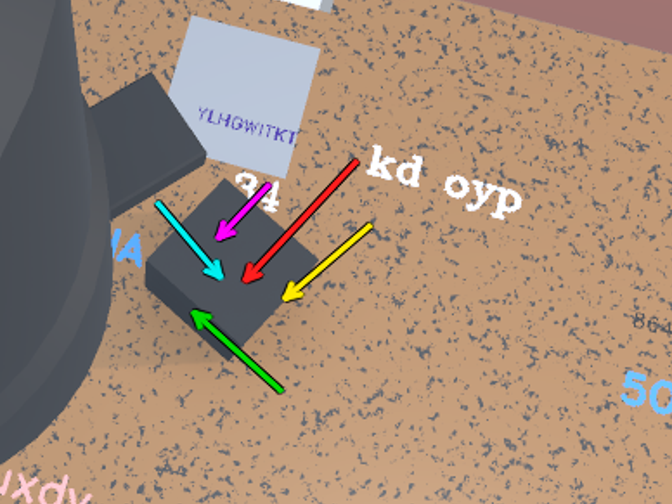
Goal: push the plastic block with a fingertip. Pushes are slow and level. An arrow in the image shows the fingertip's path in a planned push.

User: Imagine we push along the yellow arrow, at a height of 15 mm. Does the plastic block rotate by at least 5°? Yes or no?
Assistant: Yes
